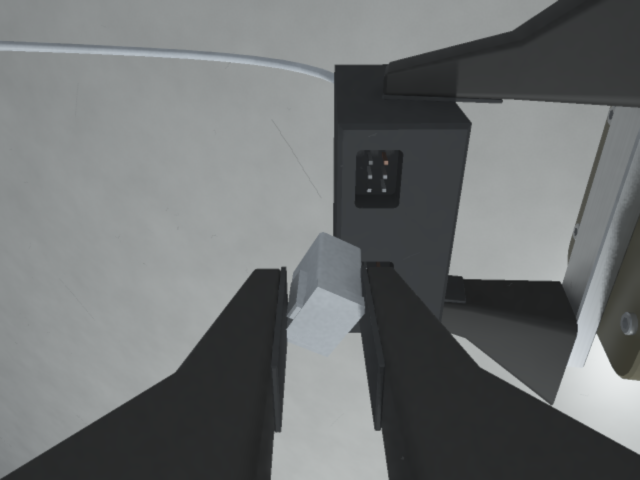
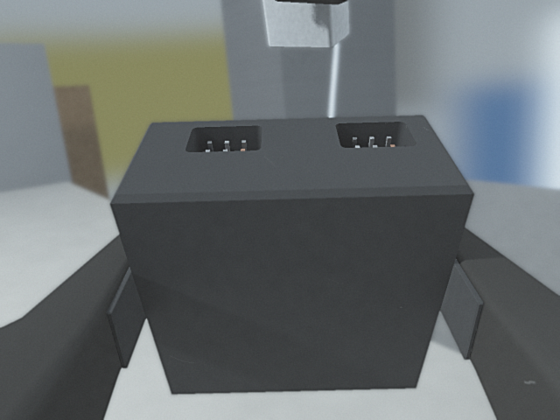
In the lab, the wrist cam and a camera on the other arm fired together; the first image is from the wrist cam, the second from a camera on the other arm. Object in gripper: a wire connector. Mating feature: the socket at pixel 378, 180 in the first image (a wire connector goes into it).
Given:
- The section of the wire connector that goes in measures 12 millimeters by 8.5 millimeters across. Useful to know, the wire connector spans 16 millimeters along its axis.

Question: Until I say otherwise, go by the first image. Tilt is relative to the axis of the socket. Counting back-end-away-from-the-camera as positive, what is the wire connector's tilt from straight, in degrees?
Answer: 5 degrees

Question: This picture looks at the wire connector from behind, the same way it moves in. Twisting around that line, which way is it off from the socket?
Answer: Clockwise.

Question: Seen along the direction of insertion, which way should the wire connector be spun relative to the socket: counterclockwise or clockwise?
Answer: It should be spun counterclockwise.

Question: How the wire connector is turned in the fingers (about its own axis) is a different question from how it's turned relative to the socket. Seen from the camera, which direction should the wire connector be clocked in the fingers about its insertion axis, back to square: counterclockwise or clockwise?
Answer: counterclockwise

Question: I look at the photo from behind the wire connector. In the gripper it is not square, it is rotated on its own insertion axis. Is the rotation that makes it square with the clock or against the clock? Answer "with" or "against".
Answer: against

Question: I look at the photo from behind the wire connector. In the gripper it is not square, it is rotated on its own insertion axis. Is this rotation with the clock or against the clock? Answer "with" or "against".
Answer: with

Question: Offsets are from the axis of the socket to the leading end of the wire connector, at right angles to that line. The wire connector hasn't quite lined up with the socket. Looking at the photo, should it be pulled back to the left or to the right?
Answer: It should be pulled back to the right.

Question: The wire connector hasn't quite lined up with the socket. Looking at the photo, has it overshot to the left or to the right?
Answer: It has overshot to the left.

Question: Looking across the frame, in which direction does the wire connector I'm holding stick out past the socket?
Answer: To the left.

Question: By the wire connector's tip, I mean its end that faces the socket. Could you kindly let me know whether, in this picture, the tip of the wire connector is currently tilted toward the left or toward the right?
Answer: The tip is tilted toward the right.

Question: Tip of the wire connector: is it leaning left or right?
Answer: Right.

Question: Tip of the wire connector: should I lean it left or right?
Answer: Left.

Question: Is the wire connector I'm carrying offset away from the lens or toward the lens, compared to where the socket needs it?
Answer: It's offset away from the lens.

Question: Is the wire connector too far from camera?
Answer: Yes
